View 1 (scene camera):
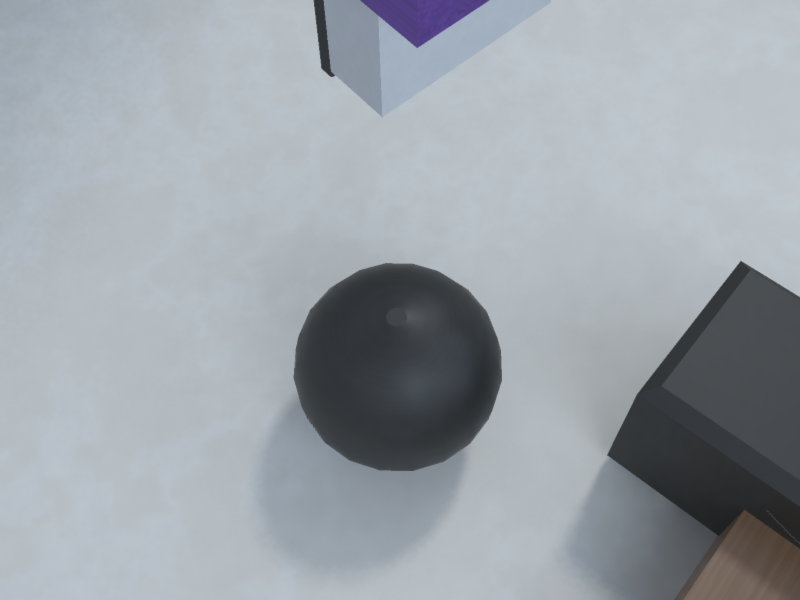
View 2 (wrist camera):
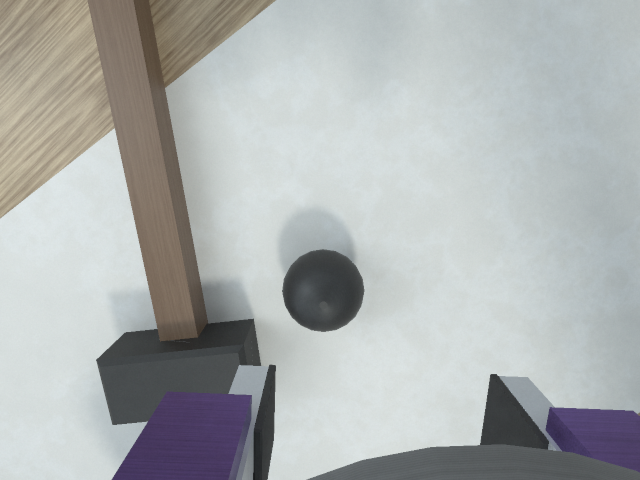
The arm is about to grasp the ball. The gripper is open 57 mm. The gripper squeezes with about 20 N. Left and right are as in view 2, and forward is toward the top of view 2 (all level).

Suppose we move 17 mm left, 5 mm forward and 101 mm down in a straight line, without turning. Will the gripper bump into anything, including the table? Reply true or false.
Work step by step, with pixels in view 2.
Path of the gripper's tip: (379, 406) to (318, 275)
Height above the table: 142 mm to 41 mm
Nothing is in the way.
Answer: false
